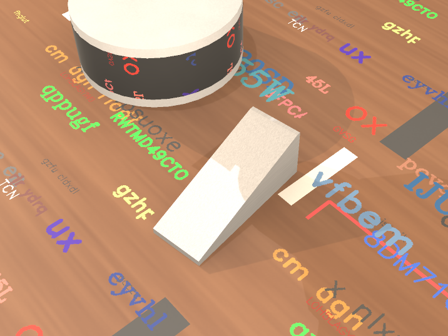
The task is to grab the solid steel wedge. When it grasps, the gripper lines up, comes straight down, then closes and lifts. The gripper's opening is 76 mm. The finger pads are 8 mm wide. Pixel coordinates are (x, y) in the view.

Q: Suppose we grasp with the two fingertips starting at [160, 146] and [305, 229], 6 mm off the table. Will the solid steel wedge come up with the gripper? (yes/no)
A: yes
